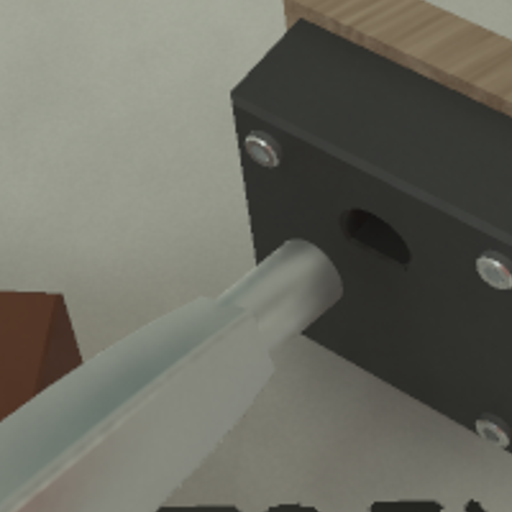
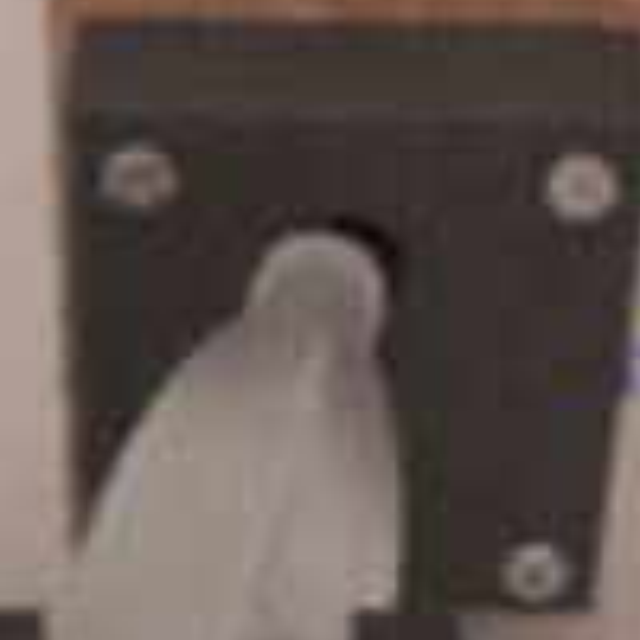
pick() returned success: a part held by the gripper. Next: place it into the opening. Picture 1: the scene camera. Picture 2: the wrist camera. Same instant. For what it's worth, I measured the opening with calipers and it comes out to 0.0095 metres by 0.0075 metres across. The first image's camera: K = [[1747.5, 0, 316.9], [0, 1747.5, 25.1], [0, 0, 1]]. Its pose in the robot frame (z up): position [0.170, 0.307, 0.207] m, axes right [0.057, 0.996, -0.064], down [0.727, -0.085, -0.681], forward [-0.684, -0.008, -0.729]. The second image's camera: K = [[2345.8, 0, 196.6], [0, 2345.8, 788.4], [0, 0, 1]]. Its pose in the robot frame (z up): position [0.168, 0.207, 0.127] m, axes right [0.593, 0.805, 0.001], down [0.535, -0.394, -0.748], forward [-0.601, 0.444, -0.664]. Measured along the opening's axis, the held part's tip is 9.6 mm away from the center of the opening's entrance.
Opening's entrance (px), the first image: (375, 240)
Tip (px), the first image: (313, 271)
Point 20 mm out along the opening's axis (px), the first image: (276, 362)
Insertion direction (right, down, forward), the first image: [0.58, -0.62, 0.53]
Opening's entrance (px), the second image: (341, 275)
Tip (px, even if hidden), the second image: (318, 294)
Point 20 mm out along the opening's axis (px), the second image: (344, 420)
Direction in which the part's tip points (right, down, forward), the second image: [0.14, -0.54, 0.83]
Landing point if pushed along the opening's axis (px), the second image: (318, 229)
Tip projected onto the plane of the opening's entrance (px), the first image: (360, 214)

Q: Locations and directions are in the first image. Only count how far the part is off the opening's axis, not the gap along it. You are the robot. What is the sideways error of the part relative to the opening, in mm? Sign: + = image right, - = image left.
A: -3.2 mm

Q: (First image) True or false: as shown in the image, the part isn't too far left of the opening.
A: False

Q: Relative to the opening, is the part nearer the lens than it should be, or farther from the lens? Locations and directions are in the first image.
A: Nearer

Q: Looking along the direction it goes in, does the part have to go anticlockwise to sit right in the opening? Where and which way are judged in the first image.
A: No

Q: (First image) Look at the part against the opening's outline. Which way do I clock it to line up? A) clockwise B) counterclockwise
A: A

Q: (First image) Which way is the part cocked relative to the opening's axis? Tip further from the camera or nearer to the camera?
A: Further

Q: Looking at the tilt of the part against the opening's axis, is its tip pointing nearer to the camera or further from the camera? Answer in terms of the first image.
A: Further

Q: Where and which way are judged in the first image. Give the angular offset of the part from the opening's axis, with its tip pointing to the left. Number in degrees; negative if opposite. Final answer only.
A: -9

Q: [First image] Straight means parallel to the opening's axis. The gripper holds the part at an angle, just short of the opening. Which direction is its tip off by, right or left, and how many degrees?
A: Right, 9 degrees
